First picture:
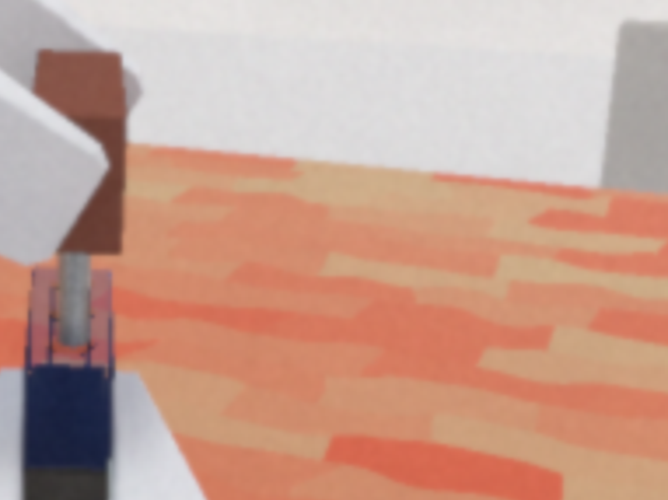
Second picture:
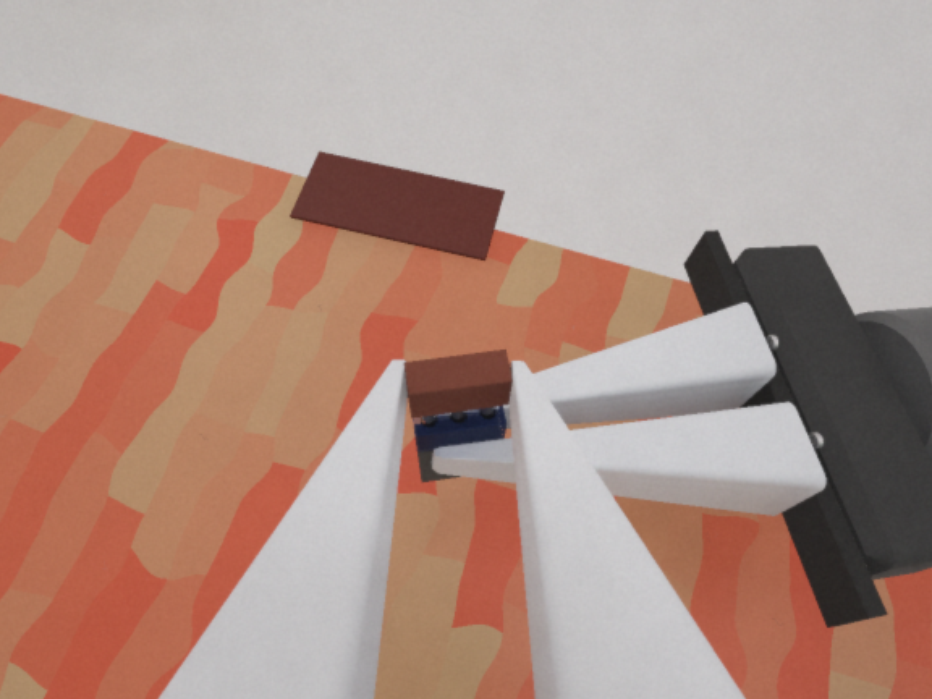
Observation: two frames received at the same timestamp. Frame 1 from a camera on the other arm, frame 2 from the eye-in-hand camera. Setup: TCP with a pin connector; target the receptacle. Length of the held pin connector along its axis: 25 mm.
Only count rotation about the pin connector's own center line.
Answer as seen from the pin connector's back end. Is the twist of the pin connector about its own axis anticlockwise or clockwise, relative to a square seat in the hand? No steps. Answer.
anticlockwise

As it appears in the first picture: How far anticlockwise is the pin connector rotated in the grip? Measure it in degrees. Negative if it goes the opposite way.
+9

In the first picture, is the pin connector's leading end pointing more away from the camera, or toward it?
away
